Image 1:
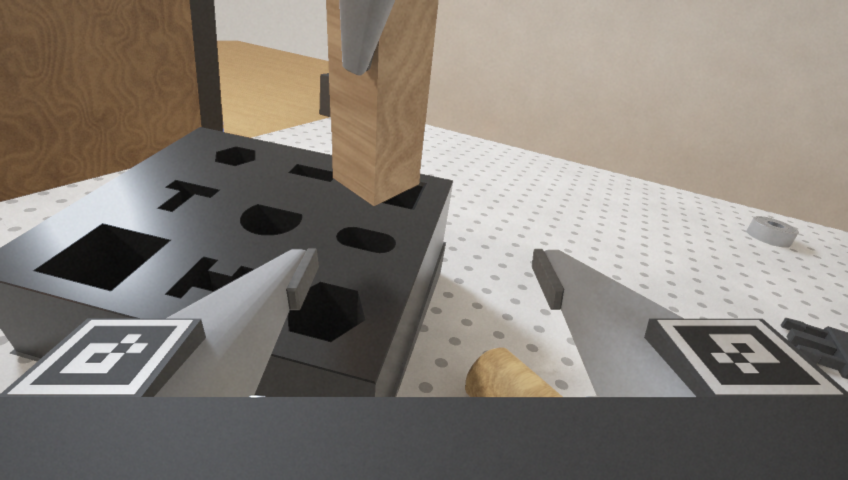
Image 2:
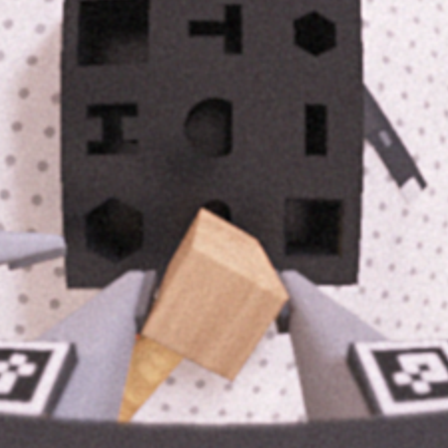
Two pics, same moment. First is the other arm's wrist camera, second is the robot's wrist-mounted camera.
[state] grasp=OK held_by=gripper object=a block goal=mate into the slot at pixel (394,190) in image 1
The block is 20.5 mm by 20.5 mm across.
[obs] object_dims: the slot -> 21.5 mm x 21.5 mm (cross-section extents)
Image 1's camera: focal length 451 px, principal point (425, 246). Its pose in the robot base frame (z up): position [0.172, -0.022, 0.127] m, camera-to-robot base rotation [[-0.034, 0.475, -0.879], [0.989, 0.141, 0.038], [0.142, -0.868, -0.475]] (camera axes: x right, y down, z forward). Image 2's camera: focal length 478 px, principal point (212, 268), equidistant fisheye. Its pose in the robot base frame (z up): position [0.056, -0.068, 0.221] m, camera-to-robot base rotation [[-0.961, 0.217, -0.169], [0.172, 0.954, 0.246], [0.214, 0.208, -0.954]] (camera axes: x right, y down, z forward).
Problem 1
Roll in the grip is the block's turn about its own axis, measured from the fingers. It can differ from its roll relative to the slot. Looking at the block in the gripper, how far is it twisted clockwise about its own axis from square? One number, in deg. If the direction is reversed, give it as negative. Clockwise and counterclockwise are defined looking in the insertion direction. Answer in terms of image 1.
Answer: +30

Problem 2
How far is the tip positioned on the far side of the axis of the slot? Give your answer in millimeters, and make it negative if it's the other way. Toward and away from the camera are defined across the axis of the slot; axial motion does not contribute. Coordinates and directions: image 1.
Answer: -40

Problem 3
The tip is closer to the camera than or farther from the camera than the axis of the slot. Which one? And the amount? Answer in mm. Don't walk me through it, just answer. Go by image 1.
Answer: Closer, 40 mm

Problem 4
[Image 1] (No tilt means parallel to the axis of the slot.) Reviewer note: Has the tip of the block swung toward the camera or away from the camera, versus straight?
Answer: The tip has swung 3° away from the camera.

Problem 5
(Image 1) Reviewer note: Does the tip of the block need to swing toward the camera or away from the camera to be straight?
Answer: The tip needs to swing 3° toward the camera.

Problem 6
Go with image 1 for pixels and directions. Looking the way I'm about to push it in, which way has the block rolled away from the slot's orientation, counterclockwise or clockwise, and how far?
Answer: Clockwise, 30°.

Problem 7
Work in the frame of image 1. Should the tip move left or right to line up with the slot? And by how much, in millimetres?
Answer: Right, 7 mm

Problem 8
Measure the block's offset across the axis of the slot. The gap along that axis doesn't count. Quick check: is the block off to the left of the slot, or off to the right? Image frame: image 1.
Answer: It's off to the left.

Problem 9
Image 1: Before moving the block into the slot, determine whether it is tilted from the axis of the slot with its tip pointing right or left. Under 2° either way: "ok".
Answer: ok
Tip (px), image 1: (376, 182)
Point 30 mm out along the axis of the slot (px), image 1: (399, 126)
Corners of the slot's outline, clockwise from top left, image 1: (379, 174), (423, 183), (411, 207), (363, 197)
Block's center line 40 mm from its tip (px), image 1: (380, 62)
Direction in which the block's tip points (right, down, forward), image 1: [-0.10, 0.75, 0.65]
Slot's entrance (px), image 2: (314, 229)
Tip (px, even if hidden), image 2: (213, 251)
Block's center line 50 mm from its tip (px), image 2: (213, 292)
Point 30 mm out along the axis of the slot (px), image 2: (337, 241)
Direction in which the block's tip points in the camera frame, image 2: [0.00, -0.22, 0.98]
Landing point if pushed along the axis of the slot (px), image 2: (209, 239)
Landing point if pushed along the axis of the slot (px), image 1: (373, 244)

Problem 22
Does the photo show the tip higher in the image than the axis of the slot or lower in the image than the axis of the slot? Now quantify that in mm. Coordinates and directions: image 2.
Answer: Lower, 4 mm

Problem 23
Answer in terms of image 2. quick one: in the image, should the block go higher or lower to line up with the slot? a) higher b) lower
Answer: a

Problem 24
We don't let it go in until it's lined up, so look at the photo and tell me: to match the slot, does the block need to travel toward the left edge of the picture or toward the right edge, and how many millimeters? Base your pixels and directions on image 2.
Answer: Toward the right edge, 41 mm
